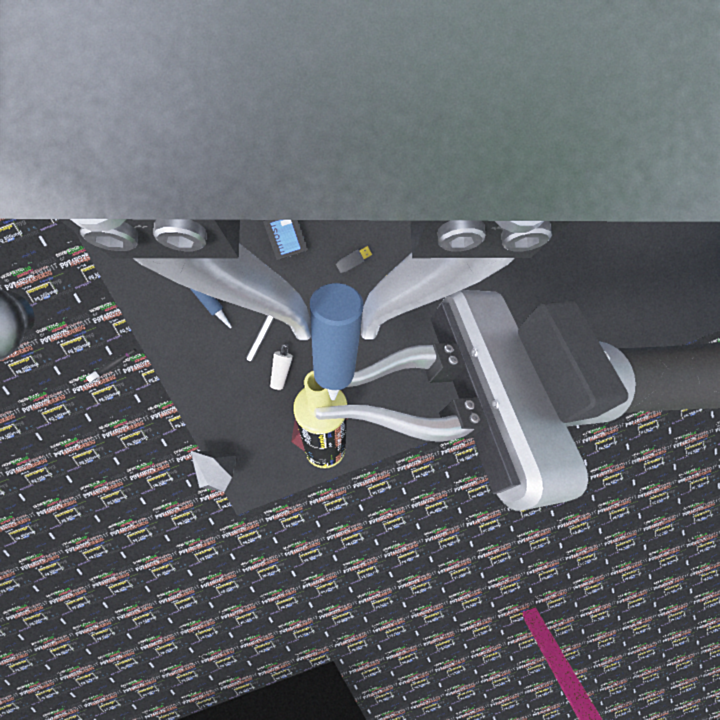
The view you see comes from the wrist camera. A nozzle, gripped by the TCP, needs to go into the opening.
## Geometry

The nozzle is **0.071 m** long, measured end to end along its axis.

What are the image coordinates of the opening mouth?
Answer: (317, 381)
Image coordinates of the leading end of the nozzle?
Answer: (333, 398)
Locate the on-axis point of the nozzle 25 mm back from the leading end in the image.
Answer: (334, 372)
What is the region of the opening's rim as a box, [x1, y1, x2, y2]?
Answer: [307, 372, 328, 391]
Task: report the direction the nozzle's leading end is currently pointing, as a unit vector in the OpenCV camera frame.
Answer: [-0.08, 0.50, 0.86]
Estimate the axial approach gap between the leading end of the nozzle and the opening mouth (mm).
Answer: 2.5
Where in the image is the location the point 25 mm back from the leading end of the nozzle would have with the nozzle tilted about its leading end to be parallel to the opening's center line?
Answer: (332, 372)
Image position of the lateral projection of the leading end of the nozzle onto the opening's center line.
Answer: (317, 379)
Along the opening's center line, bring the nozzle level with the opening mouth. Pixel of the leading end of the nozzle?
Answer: (333, 400)
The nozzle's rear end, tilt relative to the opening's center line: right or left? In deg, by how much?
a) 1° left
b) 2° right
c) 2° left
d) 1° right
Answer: b
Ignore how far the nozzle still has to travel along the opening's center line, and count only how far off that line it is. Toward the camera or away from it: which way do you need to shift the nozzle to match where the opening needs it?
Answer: Away
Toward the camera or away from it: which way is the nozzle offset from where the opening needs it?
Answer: Toward
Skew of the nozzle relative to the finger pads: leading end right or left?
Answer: Left
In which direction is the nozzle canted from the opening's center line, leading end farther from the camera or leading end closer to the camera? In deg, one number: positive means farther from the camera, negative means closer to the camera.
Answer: 0
